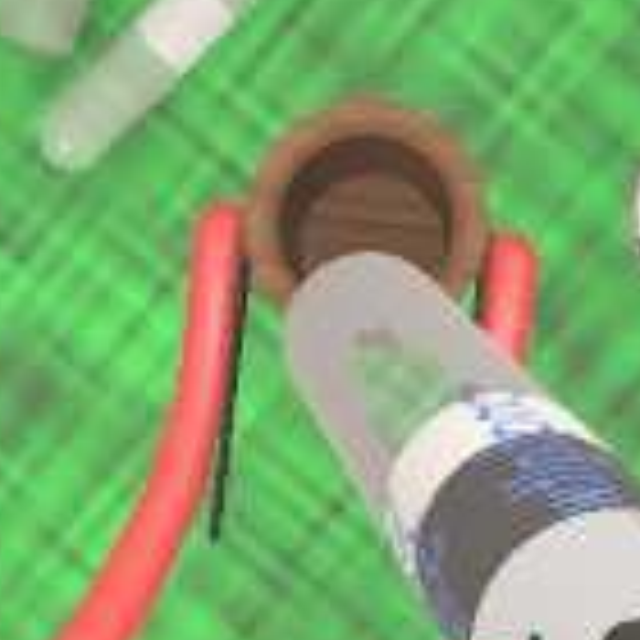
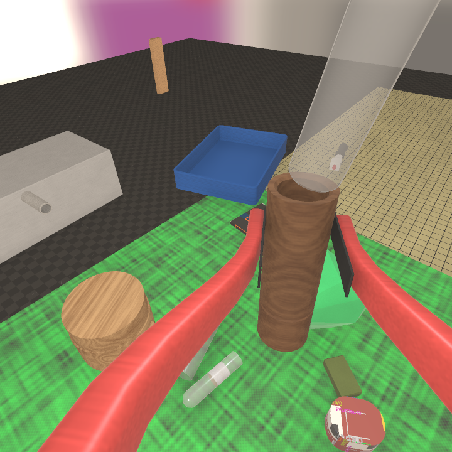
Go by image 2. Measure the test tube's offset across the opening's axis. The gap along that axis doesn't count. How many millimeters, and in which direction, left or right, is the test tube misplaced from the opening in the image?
2.4 mm, right

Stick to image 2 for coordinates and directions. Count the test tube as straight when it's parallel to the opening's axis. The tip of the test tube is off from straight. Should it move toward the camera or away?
toward

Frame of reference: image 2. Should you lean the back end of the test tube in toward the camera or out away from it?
away

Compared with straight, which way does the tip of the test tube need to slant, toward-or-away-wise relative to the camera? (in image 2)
Toward the camera

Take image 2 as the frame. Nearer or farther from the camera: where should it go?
farther

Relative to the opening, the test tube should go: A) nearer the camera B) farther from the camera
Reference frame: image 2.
B

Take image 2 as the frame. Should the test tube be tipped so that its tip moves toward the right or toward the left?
Its tip should move toward the right.

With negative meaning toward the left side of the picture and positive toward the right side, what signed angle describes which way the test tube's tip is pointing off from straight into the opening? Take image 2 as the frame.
-12°
